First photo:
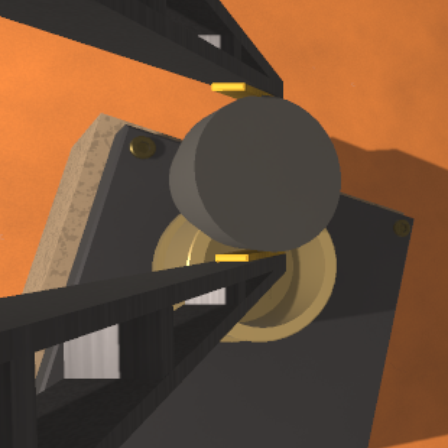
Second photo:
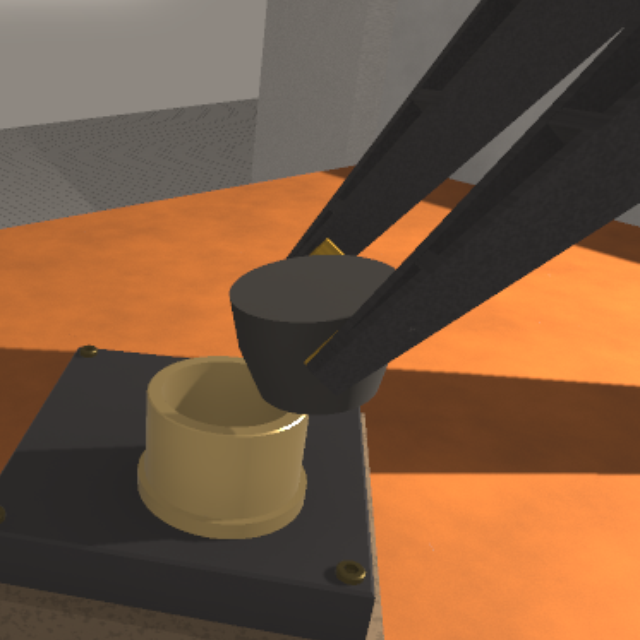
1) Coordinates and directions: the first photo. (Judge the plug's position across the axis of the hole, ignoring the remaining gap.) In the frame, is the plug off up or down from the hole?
up
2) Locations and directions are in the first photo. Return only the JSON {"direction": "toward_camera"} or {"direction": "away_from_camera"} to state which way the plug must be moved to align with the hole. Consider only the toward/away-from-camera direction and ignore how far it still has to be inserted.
{"direction": "away_from_camera"}
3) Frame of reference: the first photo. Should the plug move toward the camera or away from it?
away
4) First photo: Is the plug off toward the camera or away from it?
toward
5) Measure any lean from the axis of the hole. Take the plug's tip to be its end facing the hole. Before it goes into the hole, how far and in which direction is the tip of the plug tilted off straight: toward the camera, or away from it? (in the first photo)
9° toward the camera
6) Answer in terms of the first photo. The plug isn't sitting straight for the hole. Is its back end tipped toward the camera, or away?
Away
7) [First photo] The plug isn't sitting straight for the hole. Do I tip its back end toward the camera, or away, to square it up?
Toward
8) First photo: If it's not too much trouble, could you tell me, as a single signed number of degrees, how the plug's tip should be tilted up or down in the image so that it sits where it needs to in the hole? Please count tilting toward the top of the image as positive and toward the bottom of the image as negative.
-2°
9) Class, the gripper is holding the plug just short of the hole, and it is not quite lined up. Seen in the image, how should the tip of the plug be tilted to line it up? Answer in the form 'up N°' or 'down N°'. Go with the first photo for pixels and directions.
down 2°
